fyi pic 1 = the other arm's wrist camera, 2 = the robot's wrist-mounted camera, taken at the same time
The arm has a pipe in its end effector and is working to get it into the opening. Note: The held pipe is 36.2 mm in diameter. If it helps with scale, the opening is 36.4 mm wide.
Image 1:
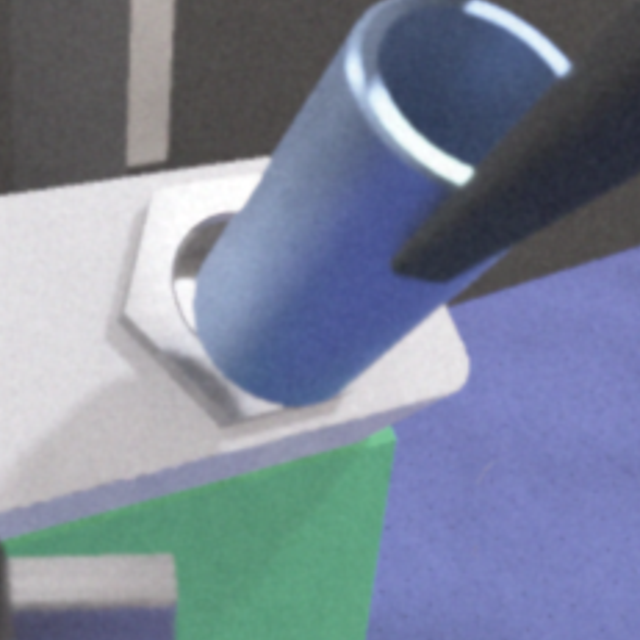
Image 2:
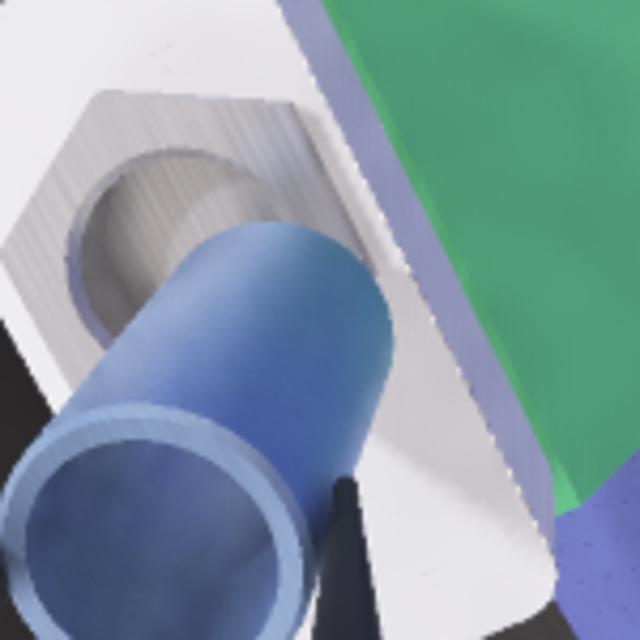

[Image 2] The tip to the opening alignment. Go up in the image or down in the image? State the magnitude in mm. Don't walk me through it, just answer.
Up, 4 mm
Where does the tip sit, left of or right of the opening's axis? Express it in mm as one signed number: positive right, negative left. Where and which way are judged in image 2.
19
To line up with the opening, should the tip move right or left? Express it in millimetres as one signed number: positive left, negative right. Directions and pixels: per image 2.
19
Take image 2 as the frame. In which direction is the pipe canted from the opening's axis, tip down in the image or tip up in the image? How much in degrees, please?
Up, 2°
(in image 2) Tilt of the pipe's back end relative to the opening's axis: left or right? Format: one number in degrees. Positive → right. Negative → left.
-3
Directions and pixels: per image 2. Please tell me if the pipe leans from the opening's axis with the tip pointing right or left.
Right
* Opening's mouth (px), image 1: (252,286)
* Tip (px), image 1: (279,317)
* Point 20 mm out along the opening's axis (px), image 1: (286,252)
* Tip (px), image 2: (274,338)
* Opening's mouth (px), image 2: (182,267)
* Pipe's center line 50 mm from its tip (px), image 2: (201,468)
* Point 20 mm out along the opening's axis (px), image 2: (158,298)
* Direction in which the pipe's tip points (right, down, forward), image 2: [0.04, -0.37, 0.93]
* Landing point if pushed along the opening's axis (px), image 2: (297,290)
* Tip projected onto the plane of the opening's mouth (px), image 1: (229,361)
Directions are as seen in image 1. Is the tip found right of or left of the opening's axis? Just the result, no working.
Left
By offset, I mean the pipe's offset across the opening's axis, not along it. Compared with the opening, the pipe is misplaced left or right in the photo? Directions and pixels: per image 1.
Left
